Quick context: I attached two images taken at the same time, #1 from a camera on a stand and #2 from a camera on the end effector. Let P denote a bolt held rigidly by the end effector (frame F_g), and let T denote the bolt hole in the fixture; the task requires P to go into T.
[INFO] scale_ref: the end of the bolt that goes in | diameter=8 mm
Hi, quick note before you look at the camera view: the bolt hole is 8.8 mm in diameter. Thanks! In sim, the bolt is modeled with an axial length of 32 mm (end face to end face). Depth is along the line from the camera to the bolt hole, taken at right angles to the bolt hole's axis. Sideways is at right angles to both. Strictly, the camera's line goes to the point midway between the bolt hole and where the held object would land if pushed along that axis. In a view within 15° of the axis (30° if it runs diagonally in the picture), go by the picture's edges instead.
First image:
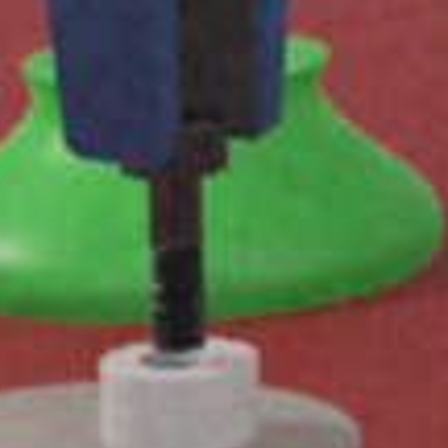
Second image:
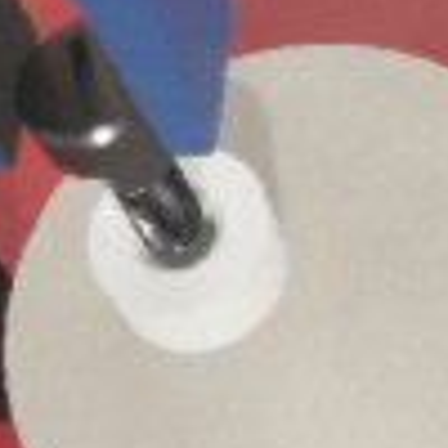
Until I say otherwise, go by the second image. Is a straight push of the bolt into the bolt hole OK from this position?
Yes. It's lined up and straight, so slide it straight in.
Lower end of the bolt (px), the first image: (179, 346)
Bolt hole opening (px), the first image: (179, 358)
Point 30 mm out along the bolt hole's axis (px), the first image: (173, 146)
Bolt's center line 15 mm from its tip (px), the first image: (176, 240)
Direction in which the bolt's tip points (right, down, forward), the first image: [0.02, 1.00, 0.05]
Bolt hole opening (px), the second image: (177, 229)
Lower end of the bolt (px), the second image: (171, 223)
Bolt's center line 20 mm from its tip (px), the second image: (121, 137)
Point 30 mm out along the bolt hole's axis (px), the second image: (99, 96)
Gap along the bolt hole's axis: 1.7 mm
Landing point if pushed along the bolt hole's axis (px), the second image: (175, 229)
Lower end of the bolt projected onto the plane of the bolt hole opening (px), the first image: (179, 358)

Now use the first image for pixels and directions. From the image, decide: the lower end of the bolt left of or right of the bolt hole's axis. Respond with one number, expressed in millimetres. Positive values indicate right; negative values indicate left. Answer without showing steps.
+0.1

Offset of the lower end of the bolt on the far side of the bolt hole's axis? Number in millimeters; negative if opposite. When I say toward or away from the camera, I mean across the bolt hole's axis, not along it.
+0.2
